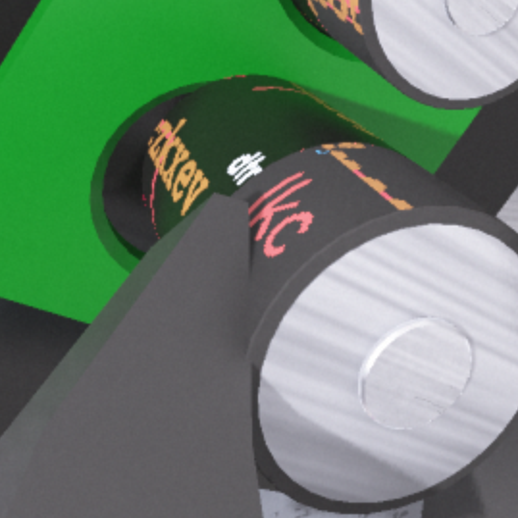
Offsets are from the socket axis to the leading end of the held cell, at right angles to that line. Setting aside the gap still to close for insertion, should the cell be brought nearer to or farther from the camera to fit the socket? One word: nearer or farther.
farther
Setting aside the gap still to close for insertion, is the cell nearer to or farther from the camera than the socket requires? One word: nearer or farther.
nearer
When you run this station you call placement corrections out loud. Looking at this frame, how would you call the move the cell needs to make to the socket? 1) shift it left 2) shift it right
1
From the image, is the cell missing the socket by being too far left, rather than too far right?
No
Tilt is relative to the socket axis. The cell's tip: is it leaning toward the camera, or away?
away
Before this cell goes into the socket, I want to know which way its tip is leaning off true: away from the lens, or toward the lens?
Away from the lens
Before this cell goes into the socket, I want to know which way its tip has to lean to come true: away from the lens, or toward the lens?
Toward the lens
